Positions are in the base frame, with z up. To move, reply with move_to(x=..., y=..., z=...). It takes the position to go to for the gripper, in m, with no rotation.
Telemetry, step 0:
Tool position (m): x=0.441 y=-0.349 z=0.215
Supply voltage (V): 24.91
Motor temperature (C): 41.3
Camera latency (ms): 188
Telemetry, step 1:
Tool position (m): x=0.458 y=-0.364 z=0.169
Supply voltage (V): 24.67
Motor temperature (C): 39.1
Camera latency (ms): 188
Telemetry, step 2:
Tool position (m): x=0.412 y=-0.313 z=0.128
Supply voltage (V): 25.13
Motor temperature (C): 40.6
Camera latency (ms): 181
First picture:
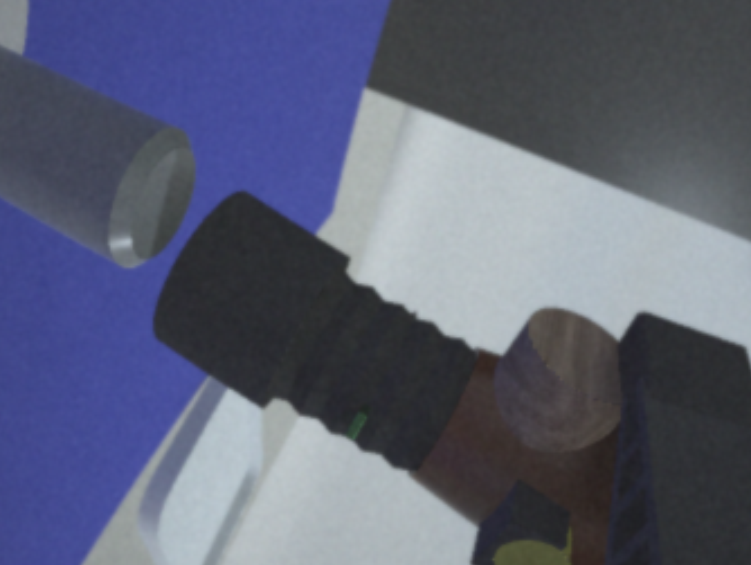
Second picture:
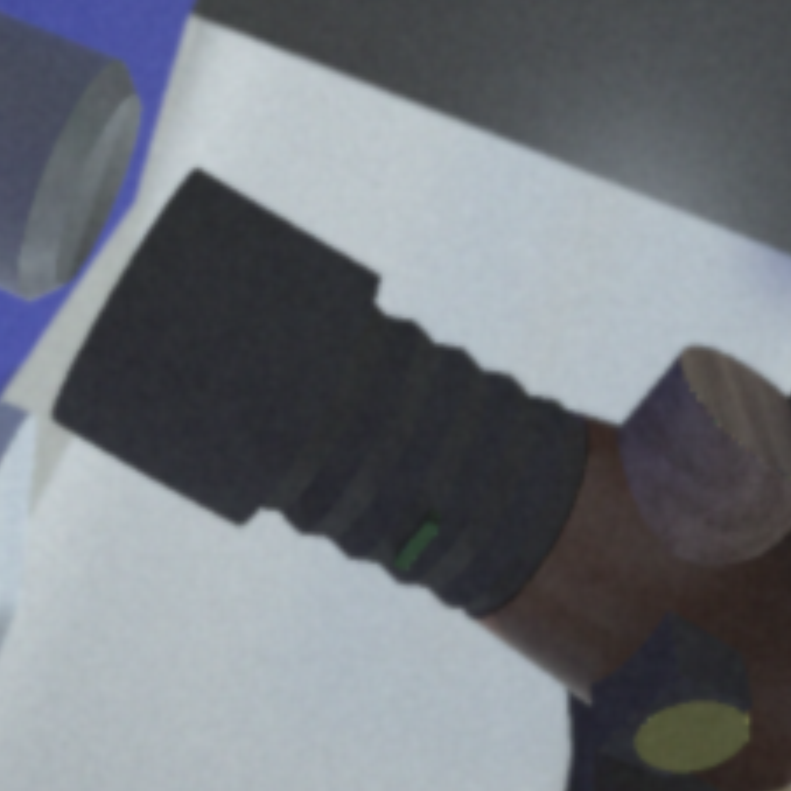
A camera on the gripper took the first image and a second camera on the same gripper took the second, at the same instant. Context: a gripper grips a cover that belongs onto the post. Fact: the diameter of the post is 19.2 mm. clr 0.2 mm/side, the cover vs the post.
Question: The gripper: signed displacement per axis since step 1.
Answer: x=-0.046 y=0.051 z=-0.041

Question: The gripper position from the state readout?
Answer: x=0.412 y=-0.313 z=0.128

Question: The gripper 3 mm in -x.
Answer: move_to(x=0.409, y=-0.313, z=0.128)
